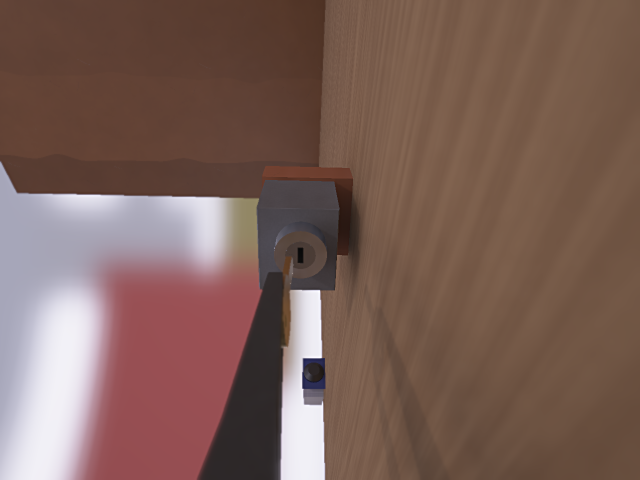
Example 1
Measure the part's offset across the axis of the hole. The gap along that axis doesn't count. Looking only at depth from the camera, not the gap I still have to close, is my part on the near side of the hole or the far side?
It's on the near side.
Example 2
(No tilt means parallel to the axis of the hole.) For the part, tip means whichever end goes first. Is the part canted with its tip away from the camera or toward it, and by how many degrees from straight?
Tip away from the camera, 2°
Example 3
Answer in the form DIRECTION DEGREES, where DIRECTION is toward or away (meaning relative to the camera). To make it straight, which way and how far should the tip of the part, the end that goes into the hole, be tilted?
toward 2
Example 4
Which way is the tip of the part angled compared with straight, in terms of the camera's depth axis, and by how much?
Away from the camera, 2°
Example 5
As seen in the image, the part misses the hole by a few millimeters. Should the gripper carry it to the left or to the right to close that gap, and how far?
To the right, 4.0 mm
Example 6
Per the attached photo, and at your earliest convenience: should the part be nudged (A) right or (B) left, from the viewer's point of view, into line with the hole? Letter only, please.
A
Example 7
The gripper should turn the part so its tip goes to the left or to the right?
So the tip goes to the left.
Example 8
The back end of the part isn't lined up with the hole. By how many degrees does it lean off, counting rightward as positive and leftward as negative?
-2°
